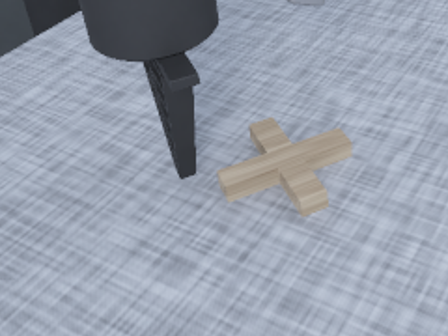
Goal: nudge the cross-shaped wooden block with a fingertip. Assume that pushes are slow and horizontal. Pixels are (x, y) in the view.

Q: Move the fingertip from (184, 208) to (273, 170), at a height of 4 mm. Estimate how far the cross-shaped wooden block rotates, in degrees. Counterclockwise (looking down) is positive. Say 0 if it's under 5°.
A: 0
